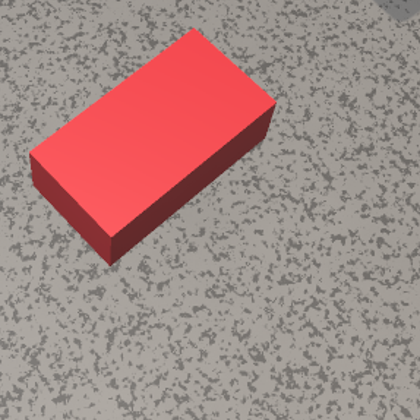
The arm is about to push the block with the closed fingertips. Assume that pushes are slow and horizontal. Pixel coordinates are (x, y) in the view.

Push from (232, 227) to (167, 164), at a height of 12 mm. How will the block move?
It slides along with almost no turn.
